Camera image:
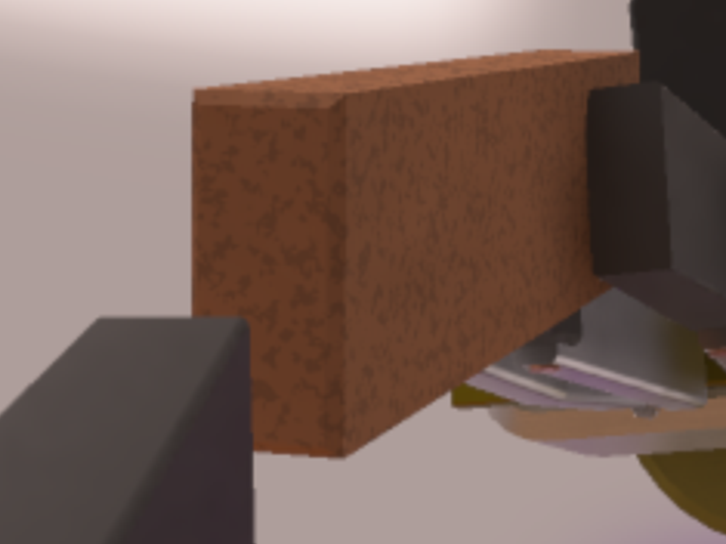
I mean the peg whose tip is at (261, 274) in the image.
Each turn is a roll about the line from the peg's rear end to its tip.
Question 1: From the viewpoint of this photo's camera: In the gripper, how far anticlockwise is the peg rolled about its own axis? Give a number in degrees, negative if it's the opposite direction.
-8.7
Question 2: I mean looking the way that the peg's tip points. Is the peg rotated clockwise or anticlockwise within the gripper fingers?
anticlockwise
